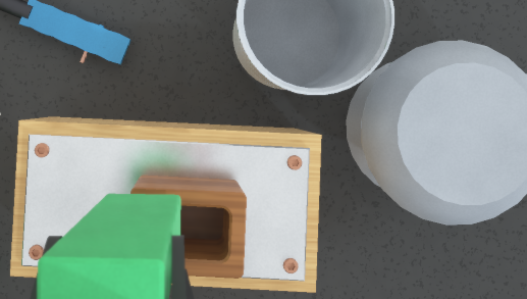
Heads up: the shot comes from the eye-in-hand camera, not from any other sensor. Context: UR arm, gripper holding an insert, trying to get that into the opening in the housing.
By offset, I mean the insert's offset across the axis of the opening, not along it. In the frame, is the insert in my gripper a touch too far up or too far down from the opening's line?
up
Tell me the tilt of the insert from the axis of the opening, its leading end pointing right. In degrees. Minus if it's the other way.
1
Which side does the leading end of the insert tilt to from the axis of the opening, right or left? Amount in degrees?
Right, 1°
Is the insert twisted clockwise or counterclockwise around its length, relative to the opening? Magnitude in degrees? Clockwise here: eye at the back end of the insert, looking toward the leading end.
Counterclockwise, 2°
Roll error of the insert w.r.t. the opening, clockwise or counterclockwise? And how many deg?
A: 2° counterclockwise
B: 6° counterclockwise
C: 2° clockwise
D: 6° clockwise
A
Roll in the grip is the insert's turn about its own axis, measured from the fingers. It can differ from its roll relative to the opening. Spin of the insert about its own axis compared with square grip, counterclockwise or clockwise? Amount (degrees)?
Clockwise, 1°
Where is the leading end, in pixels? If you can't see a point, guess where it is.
(142,215)
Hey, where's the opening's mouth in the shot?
(186,232)
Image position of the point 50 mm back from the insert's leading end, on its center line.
(123,251)
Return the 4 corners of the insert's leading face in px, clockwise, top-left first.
(108,195), (178,197), (177,235), (107,233)
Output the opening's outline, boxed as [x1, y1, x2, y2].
[143, 204, 230, 261]
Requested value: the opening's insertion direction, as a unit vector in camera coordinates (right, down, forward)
[0.02, 0.05, 1.00]
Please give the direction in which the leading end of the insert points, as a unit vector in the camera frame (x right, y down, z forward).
[0.05, 0.05, 1.00]
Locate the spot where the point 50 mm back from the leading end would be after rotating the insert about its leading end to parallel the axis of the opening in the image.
(128,251)
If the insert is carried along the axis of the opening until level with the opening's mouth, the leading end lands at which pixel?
(143,212)
